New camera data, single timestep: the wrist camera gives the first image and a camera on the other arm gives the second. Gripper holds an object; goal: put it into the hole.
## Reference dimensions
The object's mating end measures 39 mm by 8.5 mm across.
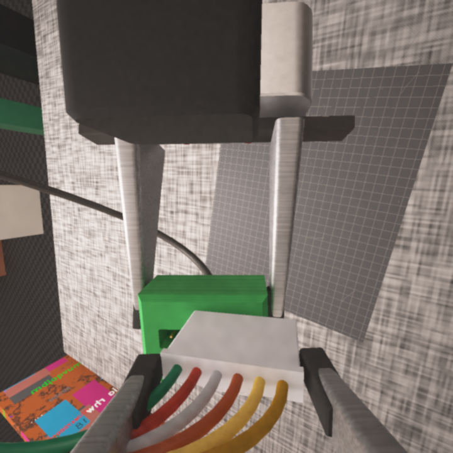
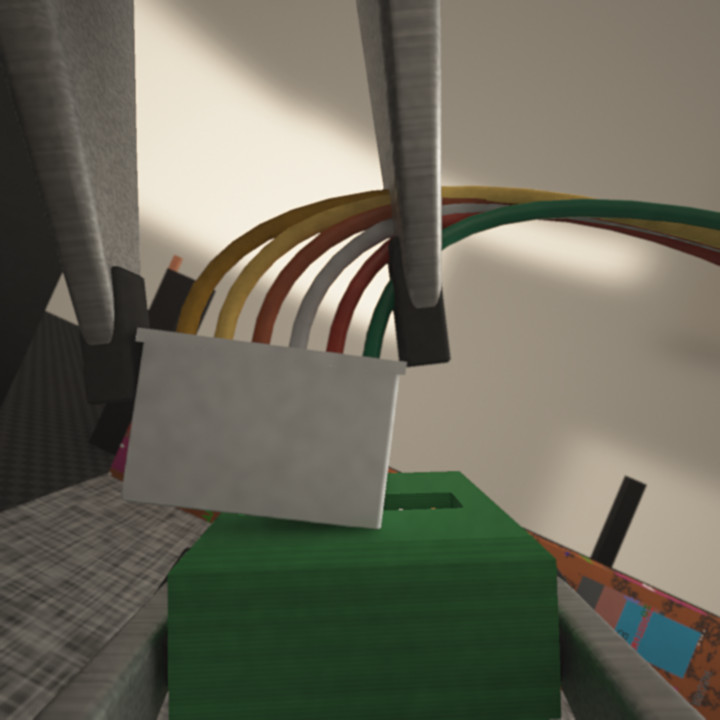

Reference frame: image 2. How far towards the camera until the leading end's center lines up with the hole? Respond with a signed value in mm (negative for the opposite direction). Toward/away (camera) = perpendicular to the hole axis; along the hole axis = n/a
-7.3
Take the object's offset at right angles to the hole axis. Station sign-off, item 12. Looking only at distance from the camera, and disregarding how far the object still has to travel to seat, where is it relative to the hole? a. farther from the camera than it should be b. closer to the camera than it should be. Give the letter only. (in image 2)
b
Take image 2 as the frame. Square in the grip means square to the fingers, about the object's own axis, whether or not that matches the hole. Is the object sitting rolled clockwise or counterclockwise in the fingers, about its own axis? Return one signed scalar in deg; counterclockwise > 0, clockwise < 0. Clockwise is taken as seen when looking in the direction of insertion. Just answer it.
0
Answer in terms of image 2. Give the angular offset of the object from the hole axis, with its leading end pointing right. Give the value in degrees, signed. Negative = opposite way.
-8
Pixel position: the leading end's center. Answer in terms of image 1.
(242, 324)
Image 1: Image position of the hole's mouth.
(206, 340)
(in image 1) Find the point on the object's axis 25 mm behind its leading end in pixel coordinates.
(228, 374)
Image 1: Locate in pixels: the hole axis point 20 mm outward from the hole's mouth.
(195, 378)
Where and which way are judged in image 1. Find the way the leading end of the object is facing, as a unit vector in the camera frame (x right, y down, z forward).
[0.23, -0.18, 0.96]
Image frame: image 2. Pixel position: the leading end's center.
(257, 506)
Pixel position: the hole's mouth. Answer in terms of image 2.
(351, 503)
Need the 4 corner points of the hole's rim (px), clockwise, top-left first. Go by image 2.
(249, 498), (451, 492), (464, 507), (237, 515)
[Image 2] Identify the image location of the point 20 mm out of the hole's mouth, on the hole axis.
(349, 393)
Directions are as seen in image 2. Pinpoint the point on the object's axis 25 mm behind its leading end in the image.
(278, 351)
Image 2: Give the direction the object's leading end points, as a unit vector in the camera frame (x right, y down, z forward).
[-0.13, 0.99, -0.04]
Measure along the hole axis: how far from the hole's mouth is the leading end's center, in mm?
3.0 mm
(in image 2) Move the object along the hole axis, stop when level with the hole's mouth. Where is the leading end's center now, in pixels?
(257, 525)
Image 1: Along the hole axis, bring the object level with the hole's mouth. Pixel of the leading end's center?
(243, 320)
